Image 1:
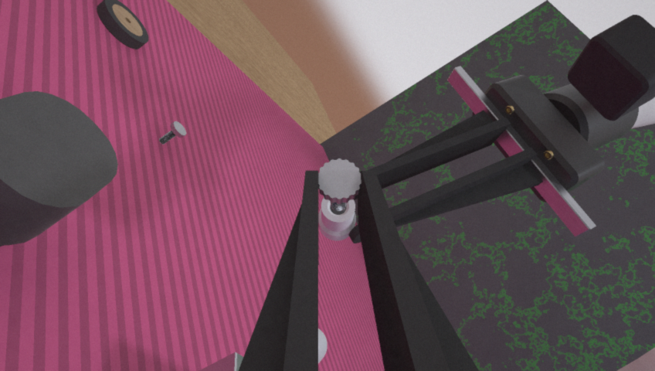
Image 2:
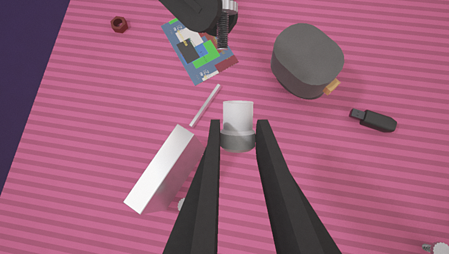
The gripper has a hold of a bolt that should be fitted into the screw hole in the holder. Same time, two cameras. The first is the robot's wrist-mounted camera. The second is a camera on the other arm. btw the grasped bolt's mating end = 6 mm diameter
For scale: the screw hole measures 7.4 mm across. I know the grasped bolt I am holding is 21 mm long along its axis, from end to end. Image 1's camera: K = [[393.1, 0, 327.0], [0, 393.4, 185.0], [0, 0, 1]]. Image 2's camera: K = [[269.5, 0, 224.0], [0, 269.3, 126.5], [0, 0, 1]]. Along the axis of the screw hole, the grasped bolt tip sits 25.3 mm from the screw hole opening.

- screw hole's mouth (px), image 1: (338, 206)
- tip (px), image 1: (338, 204)
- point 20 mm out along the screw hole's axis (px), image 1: (339, 186)
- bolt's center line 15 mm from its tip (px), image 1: (339, 186)
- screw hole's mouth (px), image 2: (238, 101)
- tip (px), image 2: (222, 49)
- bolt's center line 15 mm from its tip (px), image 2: (222, 17)
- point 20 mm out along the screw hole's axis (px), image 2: (238, 60)
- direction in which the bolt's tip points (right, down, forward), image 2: [-0.01, 0.98, 0.18]
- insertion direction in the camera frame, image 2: [0.00, 0.98, 0.19]
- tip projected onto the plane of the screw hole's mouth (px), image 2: (222, 100)
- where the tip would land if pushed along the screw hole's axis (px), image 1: (336, 226)
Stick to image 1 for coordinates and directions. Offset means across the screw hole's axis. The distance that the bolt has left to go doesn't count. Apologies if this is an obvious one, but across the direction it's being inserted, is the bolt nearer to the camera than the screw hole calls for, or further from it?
nearer
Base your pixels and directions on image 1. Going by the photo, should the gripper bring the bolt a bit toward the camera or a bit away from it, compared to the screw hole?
A bit away from the camera, 9.4 mm.
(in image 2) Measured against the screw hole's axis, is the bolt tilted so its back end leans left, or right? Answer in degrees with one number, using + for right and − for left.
1
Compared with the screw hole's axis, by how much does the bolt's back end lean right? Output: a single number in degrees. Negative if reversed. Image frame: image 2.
1
